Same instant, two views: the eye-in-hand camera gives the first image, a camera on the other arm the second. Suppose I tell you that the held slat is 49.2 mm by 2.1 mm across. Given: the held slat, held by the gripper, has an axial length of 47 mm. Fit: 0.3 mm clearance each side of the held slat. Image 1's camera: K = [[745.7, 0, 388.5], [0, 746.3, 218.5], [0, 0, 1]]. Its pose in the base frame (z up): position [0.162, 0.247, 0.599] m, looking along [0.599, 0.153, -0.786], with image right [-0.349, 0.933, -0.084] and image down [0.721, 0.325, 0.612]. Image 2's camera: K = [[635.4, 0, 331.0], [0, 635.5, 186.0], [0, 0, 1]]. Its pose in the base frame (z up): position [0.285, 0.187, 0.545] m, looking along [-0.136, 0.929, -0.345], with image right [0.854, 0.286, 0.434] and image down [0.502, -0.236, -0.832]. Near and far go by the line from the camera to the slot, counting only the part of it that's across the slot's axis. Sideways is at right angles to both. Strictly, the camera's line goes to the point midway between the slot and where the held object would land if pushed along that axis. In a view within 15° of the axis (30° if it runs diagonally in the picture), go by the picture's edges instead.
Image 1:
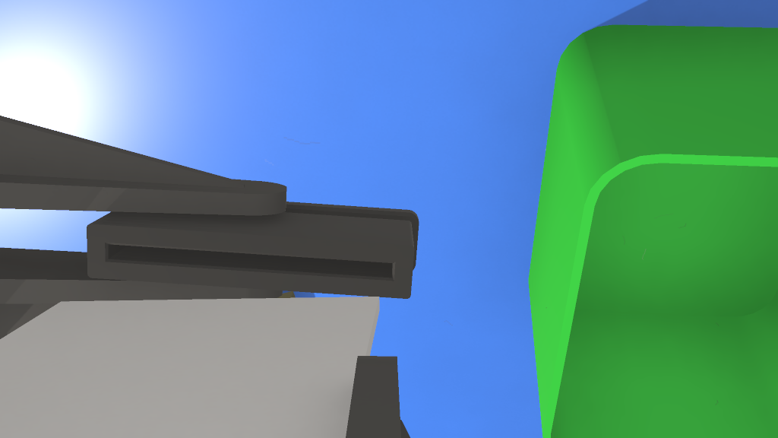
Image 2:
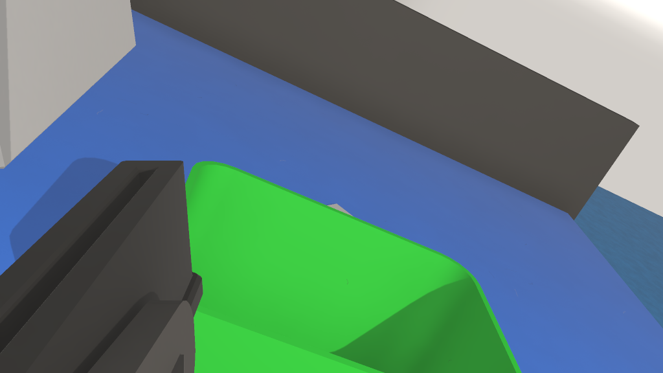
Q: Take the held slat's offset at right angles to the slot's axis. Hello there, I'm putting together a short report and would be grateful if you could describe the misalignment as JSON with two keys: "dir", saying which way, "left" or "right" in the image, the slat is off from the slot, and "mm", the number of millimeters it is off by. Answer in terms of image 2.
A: {"dir": "right", "mm": 1}
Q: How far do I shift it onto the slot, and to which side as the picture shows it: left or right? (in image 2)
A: 1 mm to the left
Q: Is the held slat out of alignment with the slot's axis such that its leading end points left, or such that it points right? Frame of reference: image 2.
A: right
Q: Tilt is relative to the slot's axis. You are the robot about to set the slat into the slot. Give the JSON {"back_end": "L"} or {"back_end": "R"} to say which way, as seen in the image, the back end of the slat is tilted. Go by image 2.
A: {"back_end": "L"}
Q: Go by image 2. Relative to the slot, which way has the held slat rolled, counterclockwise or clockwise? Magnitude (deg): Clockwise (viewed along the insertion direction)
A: 6° counterclockwise
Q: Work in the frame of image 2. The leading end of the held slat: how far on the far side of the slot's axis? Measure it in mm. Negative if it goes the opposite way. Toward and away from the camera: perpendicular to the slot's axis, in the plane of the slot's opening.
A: -2
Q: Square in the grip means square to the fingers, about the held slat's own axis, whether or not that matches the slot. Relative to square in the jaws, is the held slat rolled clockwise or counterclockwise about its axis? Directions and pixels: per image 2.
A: counterclockwise
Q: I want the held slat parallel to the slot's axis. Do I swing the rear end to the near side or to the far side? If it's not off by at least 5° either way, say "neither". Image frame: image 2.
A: neither
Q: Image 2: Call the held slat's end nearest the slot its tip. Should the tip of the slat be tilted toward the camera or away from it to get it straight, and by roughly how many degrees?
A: Toward the camera, 2°
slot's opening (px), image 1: (250, 261)
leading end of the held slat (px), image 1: (218, 305)
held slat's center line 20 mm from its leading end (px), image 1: (175, 353)
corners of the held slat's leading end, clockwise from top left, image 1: (62, 301), (378, 296), (379, 309), (63, 313)
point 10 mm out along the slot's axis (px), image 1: (238, 278)
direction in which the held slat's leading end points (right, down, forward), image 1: [0.05, -0.19, 0.98]
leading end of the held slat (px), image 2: (82, 87)
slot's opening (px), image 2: (88, 232)
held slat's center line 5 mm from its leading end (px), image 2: (74, 38)
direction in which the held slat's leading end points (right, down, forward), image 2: [0.02, 0.93, 0.38]
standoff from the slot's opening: 17 mm
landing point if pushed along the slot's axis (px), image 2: (102, 238)
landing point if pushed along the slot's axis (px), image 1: (241, 273)
